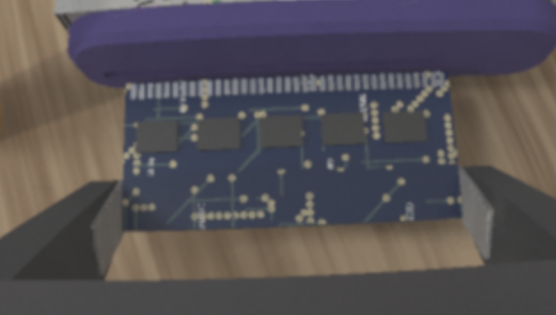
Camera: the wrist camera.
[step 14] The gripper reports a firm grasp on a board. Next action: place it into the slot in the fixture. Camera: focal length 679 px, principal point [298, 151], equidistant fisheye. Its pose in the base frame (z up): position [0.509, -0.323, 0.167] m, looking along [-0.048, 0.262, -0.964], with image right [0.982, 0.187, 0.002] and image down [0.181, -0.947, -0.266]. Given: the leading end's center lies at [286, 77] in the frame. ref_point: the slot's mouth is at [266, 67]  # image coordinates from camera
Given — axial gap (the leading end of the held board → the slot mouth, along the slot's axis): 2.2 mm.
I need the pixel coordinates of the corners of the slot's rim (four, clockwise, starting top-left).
[102, 72], [432, 59], [430, 64], [106, 77]

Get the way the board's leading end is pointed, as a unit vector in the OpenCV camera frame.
[-0.04, -0.96, 0.27]

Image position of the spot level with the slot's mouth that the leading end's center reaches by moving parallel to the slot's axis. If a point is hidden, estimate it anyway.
[286, 68]

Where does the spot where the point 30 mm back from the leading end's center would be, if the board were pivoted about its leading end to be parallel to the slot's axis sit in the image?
[291, 204]

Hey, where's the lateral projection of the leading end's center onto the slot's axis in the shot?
[267, 75]

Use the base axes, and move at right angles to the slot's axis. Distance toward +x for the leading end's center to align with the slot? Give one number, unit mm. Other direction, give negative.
-4.4

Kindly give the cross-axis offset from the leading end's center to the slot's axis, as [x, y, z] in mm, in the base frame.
[-4.4, -1.0, 1.4]

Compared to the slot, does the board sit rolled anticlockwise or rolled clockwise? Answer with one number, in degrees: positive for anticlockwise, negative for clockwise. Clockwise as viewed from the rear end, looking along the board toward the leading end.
0

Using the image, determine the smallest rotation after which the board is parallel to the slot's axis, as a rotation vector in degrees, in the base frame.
[0, 0, 0]

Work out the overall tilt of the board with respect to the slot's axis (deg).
0 deg
